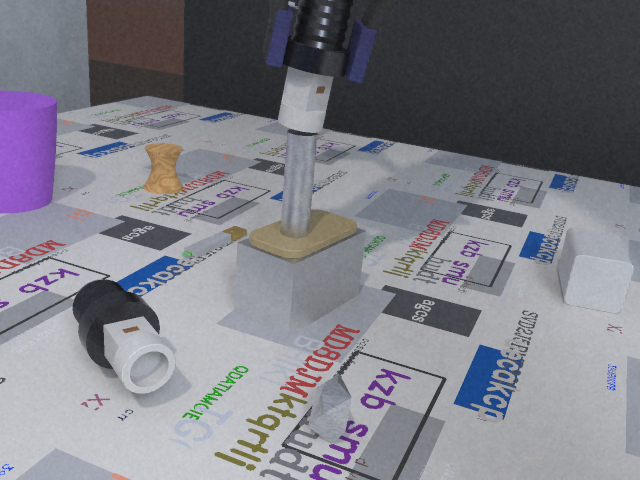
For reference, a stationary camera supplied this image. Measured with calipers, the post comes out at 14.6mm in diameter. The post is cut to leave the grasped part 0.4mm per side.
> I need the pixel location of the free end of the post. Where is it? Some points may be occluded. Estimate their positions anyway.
[302, 132]

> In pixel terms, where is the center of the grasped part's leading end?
[299, 125]

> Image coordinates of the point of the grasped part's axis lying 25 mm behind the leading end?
[310, 73]

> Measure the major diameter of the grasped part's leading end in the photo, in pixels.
45

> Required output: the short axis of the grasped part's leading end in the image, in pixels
11

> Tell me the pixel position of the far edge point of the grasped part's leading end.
[300, 120]

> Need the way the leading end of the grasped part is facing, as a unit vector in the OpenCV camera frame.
[-0.22, 0.90, 0.39]

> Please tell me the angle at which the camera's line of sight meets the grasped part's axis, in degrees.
76

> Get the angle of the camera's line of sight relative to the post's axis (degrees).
77

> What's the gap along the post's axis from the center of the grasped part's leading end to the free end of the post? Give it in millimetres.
3.4 mm

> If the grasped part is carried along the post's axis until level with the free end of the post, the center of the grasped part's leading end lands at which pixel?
[299, 132]

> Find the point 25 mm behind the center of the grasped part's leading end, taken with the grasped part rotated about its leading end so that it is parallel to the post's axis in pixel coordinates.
[303, 71]

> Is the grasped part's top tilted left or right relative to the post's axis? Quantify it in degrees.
7° right

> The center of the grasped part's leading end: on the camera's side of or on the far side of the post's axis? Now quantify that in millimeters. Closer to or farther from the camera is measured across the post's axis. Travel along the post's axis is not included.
1.5 mm to the camera's side
